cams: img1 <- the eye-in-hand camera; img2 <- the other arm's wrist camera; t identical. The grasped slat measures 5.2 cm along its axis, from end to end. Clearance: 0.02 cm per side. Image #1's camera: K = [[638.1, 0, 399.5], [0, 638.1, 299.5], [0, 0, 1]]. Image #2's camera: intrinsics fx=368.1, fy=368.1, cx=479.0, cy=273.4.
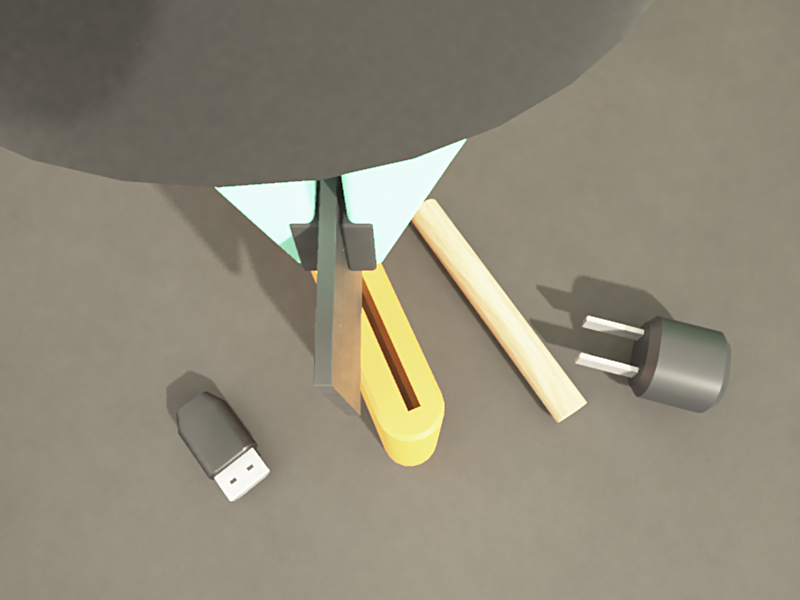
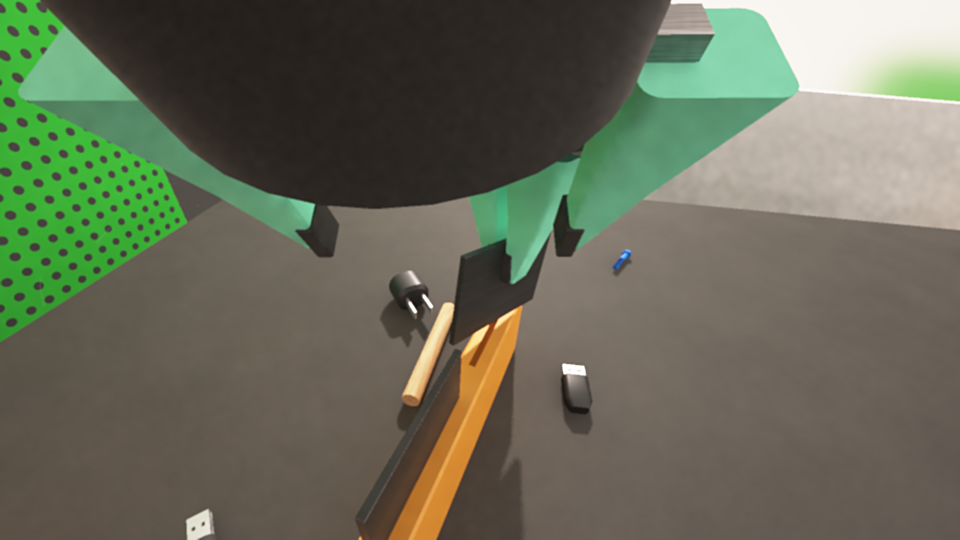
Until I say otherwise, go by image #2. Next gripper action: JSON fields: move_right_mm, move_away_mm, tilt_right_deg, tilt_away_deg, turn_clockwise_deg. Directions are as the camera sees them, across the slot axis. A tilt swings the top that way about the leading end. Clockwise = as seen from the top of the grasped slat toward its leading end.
{"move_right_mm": -0.5, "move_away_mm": 1.3, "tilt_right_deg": -4, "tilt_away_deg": -4, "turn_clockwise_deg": -23}
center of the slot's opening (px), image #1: [362, 290]
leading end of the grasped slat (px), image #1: [356, 281]
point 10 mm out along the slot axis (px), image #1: [359, 275]
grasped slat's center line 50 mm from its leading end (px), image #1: [329, 199]
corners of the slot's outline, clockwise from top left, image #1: [310, 188], [322, 184], [421, 406], [408, 412]
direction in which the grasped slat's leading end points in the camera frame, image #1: [0.03, 0.27, 0.96]
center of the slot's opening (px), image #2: [493, 322]
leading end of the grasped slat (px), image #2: [495, 318]
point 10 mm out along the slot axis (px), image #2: [495, 310]
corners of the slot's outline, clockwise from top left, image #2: [508, 288], [513, 290], [474, 367], [468, 364]
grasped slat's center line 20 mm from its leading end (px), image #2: [501, 290]
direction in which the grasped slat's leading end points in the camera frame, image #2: [-0.14, 0.83, 0.53]
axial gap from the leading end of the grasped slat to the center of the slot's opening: 4.5 mm
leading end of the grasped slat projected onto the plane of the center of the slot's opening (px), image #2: [494, 324]
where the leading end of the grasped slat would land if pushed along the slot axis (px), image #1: [357, 287]
